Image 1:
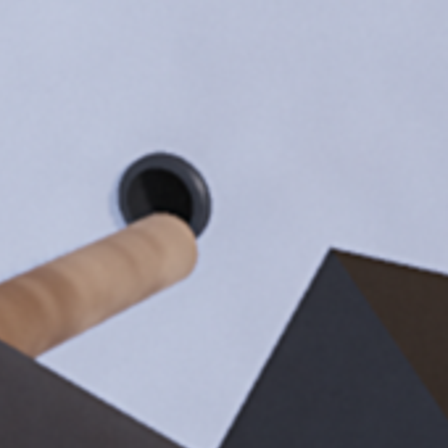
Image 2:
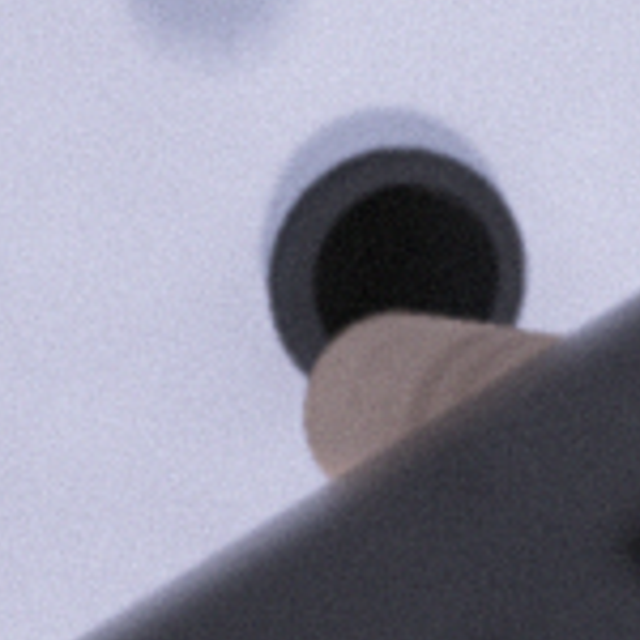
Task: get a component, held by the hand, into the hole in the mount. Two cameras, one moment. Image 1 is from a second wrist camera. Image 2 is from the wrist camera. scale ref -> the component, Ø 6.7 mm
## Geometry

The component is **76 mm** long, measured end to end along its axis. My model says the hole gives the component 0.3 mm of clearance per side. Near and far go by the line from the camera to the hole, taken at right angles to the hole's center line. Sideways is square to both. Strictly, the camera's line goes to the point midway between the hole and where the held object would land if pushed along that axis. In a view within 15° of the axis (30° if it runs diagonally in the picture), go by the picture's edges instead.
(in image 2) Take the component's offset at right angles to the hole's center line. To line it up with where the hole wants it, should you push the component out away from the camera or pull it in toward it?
Push out

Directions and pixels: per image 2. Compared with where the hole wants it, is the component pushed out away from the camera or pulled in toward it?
Pulled in

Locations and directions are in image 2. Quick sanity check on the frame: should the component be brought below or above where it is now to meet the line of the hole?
Above

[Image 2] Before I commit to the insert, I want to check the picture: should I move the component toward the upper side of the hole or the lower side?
Move it toward the upper side in the picture.

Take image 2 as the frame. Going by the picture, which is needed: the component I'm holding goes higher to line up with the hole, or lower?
higher
